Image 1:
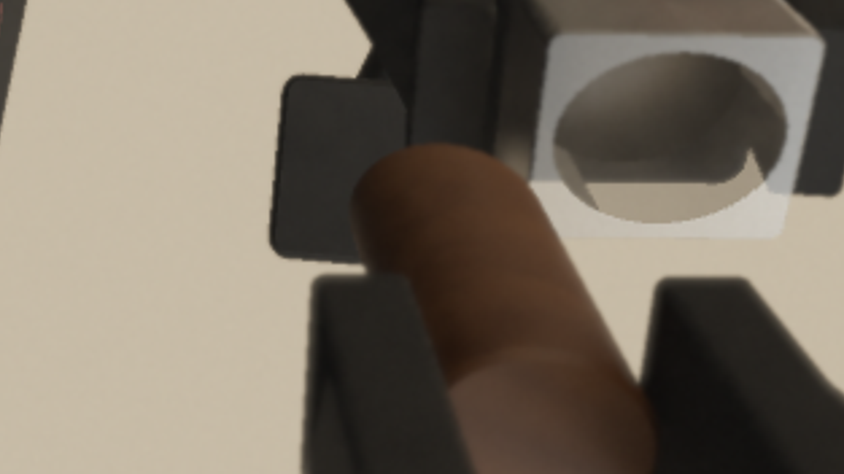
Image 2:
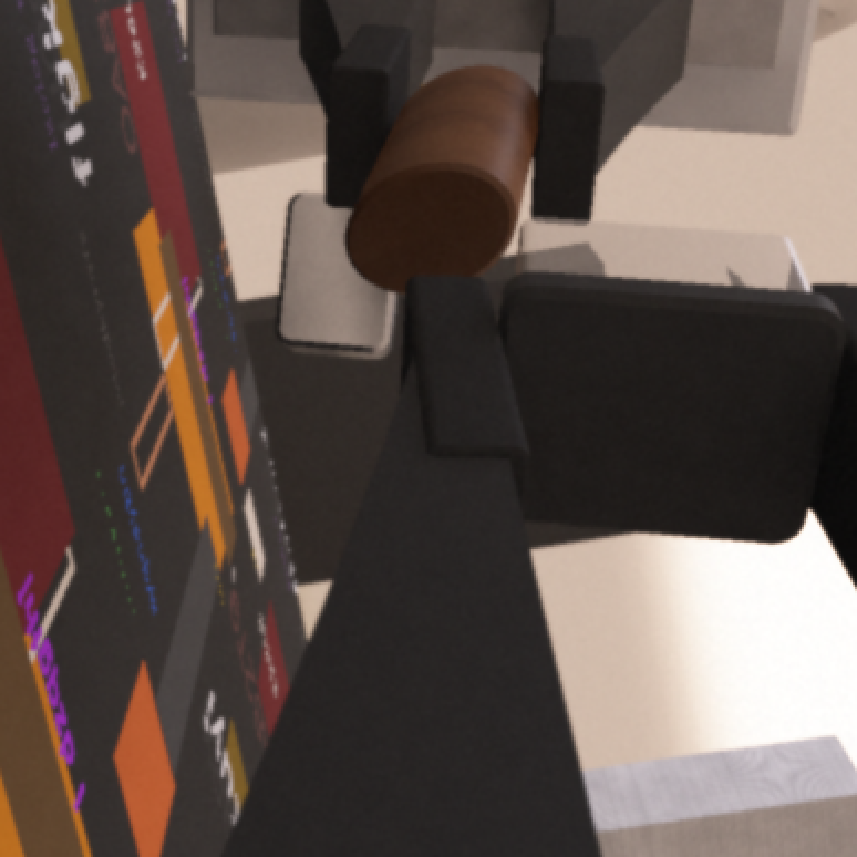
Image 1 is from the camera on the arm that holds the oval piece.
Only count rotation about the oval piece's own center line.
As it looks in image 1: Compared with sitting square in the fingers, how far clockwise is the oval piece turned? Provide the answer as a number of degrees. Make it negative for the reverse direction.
30.3

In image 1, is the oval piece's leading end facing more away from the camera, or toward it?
Away
